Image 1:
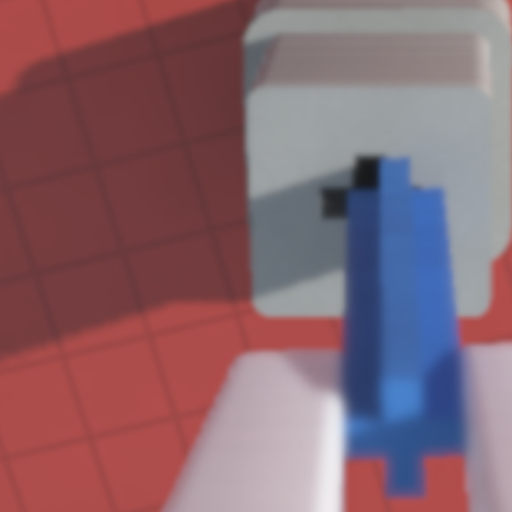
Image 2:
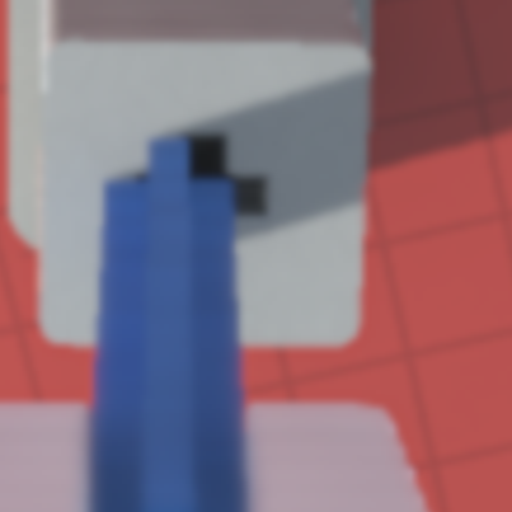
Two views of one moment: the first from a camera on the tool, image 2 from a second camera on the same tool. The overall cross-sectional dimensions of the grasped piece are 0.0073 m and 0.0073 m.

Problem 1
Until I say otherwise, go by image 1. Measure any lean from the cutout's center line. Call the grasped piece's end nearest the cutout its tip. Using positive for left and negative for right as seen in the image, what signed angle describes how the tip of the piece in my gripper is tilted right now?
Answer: 2°

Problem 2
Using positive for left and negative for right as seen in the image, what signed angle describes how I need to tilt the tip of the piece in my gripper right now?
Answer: -2°

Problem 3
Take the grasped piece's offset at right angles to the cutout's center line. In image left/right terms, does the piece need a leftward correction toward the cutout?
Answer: Yes

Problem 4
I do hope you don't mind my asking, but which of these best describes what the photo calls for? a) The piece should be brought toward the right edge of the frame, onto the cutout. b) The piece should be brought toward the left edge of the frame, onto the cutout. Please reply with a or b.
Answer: b

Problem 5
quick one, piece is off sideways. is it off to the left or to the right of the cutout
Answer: to the right
